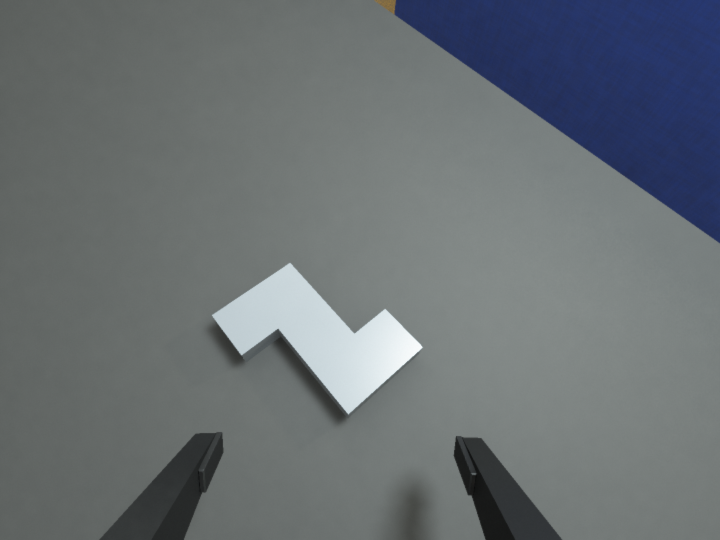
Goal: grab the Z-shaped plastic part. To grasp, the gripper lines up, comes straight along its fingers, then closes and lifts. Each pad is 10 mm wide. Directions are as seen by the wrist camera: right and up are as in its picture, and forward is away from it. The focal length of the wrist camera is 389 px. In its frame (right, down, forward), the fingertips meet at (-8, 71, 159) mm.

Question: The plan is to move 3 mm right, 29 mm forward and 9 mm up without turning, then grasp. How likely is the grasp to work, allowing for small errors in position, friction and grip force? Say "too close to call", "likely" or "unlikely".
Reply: unlikely
